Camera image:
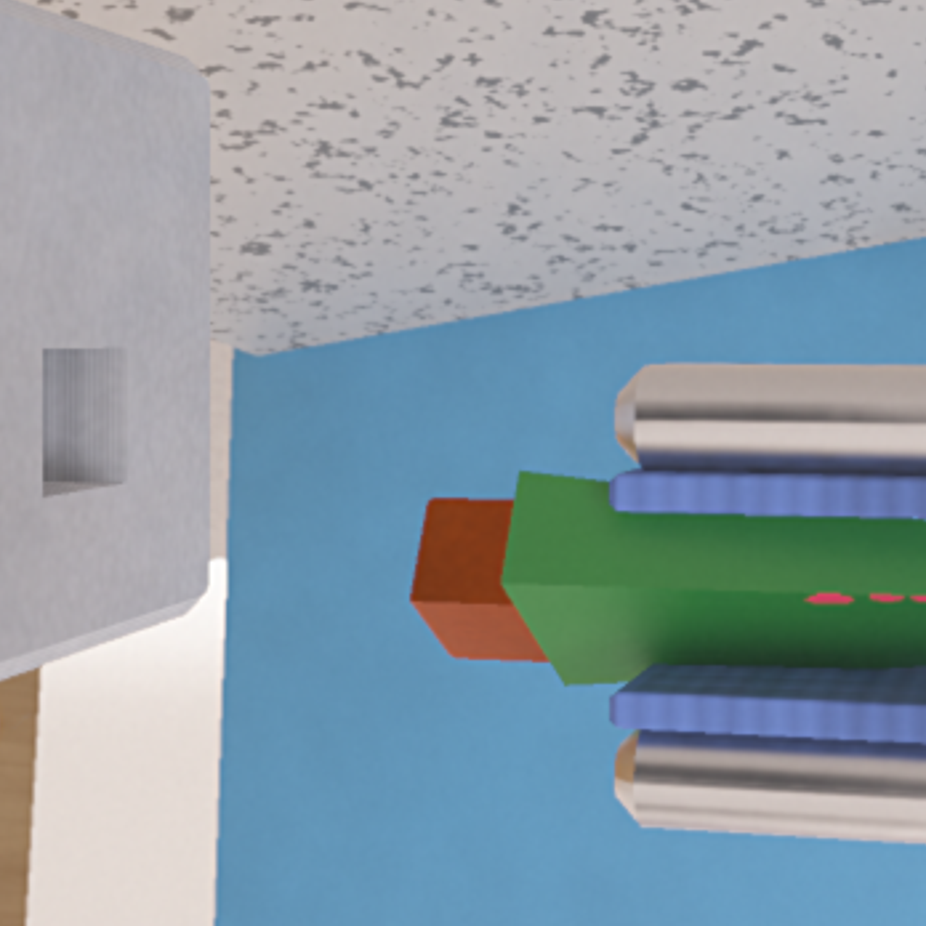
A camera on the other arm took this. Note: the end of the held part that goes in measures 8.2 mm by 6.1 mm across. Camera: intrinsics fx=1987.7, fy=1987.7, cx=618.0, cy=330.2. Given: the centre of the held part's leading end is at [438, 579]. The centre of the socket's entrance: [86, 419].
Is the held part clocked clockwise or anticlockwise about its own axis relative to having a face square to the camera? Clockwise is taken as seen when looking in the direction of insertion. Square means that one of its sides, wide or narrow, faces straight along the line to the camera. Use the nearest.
clockwise
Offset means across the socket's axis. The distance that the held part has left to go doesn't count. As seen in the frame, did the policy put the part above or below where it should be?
Below
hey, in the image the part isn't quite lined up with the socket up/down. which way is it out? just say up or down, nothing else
down
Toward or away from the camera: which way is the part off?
Away from the camera
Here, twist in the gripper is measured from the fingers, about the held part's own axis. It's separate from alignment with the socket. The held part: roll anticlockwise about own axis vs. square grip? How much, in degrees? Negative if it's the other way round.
-30
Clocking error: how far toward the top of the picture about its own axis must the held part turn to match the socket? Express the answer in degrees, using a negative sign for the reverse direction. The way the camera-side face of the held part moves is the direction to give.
-30
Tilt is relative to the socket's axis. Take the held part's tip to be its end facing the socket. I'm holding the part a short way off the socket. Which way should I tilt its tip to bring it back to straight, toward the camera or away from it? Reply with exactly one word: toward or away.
toward
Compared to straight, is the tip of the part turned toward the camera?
No
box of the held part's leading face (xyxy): [409, 501, 464, 654]
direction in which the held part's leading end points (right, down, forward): [-0.97, 0.00, 0.23]
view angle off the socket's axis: 64°
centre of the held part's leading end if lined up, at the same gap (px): [372, 421]
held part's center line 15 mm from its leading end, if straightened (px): [706, 585]
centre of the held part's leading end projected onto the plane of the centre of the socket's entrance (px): [178, 572]
